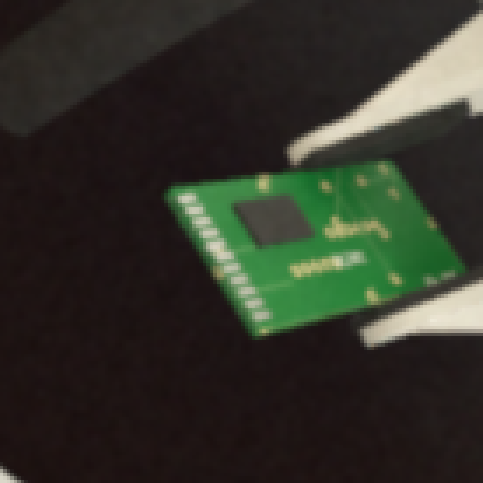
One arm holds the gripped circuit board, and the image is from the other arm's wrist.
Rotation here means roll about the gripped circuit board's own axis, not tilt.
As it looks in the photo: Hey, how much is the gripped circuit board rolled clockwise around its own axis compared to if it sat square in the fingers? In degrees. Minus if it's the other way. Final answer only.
-13
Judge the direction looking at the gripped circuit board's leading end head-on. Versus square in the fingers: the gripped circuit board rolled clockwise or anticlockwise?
anticlockwise
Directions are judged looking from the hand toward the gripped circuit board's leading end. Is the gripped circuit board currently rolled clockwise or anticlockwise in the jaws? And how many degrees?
13 degrees clockwise
